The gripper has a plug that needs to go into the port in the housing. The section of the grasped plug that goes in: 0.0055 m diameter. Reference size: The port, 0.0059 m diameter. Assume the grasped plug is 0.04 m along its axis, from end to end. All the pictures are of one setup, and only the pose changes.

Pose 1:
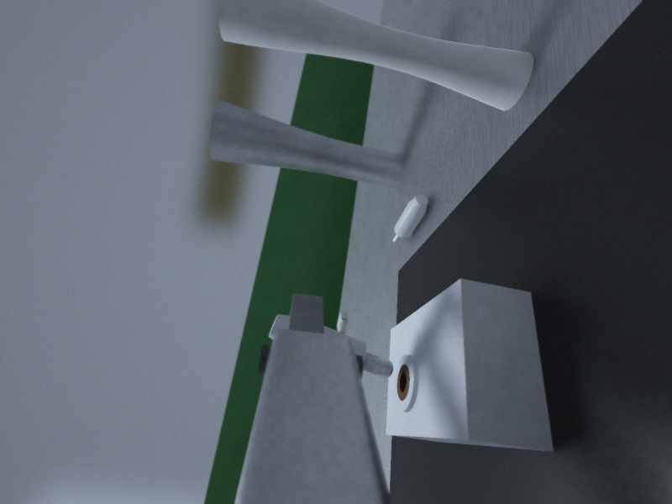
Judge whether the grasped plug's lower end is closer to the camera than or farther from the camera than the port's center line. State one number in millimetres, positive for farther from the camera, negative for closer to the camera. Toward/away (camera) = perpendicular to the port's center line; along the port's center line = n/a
3.0

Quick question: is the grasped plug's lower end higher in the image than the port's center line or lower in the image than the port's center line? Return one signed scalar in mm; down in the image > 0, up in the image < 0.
-2.8

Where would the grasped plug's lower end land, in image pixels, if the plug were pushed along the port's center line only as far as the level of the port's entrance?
(400, 372)

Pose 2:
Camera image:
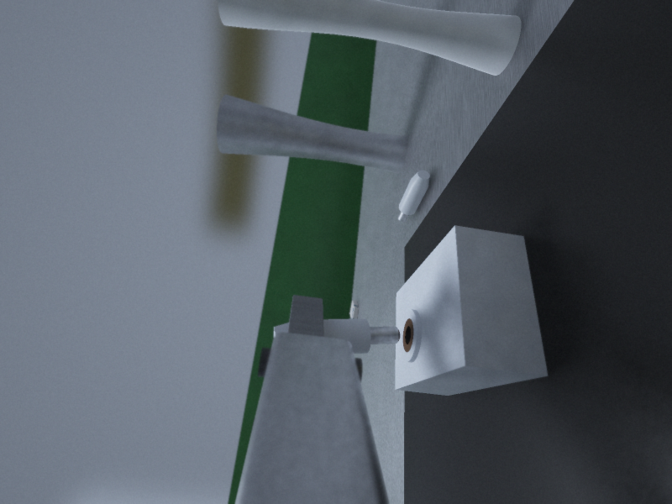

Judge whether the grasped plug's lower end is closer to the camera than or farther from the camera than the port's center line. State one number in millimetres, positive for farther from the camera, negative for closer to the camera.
1.8

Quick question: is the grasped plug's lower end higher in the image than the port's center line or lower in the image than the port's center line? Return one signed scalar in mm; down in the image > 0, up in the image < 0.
0.3

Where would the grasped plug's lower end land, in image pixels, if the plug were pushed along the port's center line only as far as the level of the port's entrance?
(406, 335)

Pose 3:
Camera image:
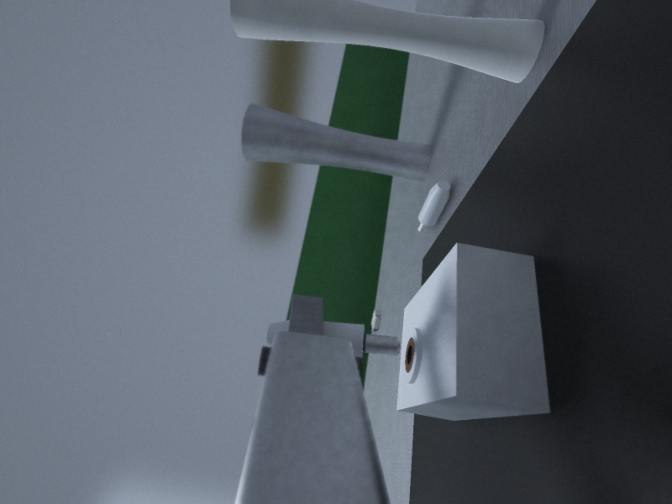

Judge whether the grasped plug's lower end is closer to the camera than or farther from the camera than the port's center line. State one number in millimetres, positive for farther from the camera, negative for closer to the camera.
-3.7

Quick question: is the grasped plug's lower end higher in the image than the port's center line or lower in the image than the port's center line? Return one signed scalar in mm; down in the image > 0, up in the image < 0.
-1.9

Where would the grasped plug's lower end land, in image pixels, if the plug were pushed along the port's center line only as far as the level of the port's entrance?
(413, 348)

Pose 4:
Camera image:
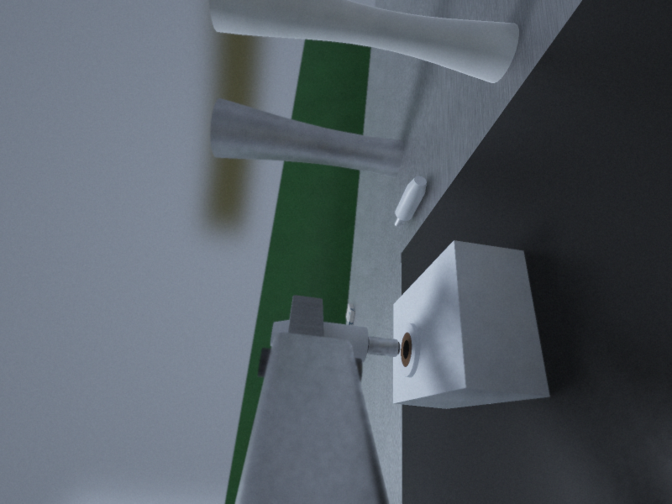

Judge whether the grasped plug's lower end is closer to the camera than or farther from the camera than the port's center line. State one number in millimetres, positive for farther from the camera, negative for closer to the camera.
0.0

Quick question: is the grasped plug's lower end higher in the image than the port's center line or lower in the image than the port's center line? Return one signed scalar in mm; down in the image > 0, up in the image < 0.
0.0

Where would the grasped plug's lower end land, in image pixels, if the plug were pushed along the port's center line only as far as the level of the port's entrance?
(406, 349)
